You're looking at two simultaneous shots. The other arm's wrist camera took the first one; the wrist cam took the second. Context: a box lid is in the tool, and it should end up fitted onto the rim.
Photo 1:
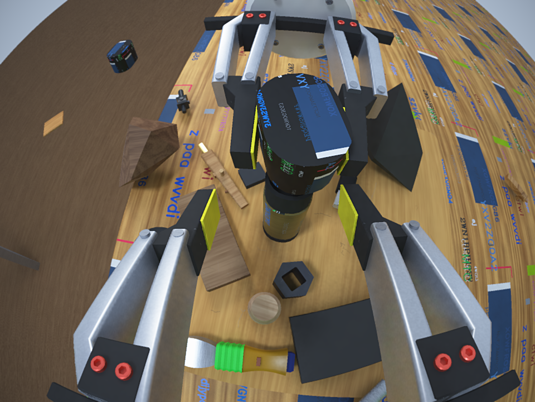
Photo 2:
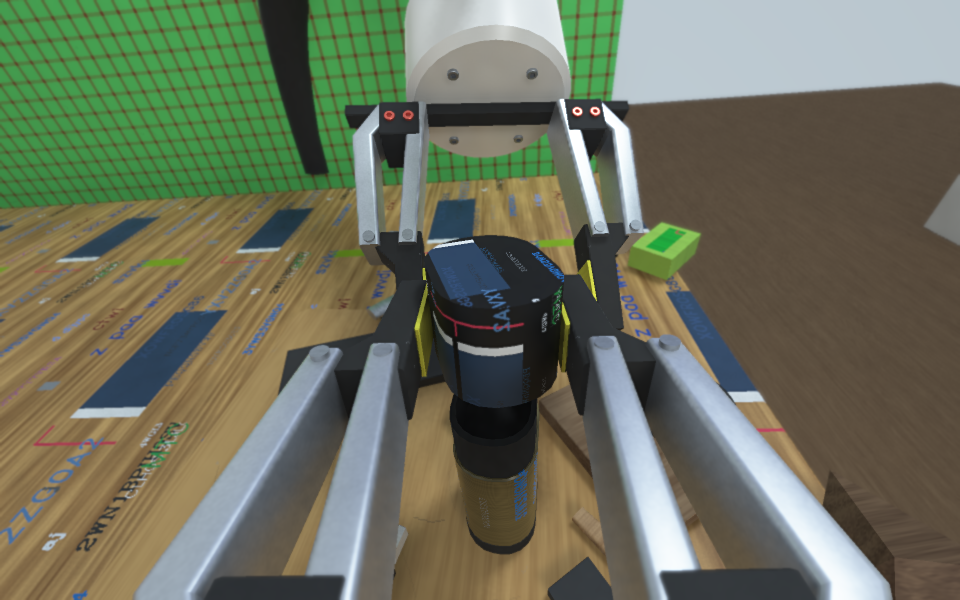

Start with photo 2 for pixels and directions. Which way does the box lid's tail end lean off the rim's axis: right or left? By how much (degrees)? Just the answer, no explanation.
2° right
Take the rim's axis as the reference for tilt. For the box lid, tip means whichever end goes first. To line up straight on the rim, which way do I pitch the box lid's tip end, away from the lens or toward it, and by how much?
Away from the lens, 7°
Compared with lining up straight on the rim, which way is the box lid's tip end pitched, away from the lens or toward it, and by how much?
Toward the lens, 7°
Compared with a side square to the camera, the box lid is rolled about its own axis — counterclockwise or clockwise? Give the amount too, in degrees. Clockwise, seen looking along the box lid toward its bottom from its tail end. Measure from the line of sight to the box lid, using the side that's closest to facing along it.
17° counterclockwise
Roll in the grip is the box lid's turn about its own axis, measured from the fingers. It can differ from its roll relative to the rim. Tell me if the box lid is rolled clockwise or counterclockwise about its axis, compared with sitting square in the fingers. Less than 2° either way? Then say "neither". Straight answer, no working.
Counterclockwise
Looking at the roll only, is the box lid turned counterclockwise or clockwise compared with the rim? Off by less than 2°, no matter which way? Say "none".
Counterclockwise
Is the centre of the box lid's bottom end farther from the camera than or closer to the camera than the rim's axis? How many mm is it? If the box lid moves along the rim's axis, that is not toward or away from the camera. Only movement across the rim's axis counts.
1.2 mm farther
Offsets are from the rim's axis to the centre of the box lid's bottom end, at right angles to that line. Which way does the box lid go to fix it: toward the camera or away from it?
Toward the camera, 1.2 mm.
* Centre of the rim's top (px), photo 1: x=293, y=167
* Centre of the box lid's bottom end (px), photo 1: x=296, y=151
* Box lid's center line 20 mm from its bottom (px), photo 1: x=300, y=130
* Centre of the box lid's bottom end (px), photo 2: x=492, y=354
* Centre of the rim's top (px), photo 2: x=495, y=393
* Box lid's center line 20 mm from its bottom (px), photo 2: x=491, y=302
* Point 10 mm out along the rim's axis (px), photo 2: x=493, y=374
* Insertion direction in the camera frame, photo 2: [0.07, 0.79, 0.61]
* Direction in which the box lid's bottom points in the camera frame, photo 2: [0.04, 0.86, 0.51]
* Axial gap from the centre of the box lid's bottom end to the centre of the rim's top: 18.0 mm
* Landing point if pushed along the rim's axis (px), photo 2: x=495, y=390
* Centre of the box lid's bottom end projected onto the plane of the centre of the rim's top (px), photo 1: x=293, y=169
